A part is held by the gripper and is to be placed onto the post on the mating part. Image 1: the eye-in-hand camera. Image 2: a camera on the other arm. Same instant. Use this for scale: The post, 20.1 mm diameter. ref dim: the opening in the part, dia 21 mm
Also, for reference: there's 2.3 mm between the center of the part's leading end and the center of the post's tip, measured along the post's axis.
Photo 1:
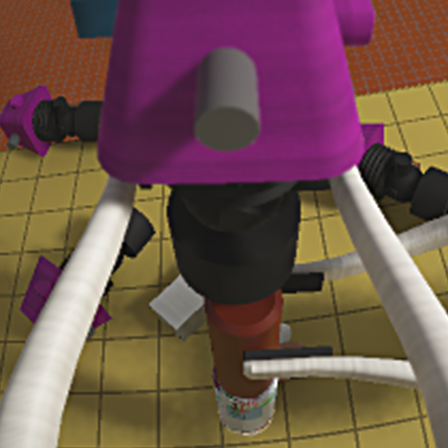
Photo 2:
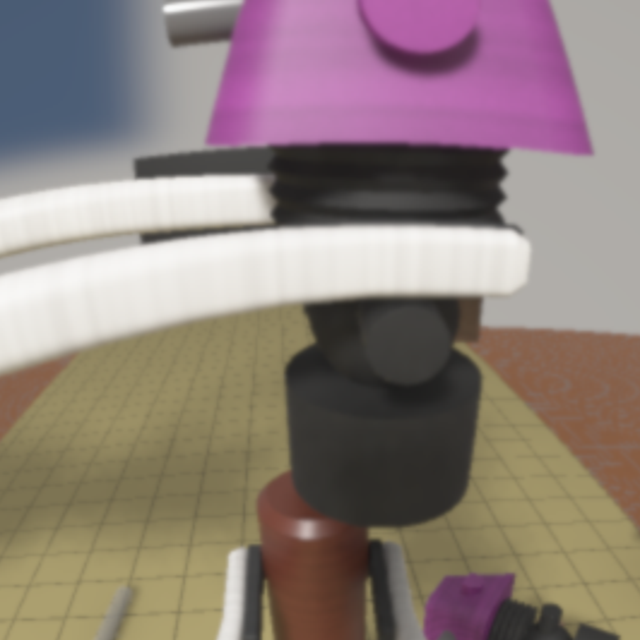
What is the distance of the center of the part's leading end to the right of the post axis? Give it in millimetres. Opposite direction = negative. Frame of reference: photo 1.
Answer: -2
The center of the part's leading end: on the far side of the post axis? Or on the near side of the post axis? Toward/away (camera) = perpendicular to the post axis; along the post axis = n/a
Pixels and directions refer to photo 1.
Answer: far side
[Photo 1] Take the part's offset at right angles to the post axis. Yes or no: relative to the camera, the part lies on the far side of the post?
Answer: Yes
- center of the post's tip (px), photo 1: [243, 296]
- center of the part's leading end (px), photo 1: [235, 251]
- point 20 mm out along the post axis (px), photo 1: [242, 256]
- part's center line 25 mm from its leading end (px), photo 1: [233, 193]
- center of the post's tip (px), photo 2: [312, 491]
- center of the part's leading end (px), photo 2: [380, 472]
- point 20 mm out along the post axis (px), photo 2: [307, 390]
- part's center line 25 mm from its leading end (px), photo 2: [384, 340]
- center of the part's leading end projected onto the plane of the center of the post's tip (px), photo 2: [380, 482]
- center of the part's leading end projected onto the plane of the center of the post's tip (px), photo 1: [235, 256]
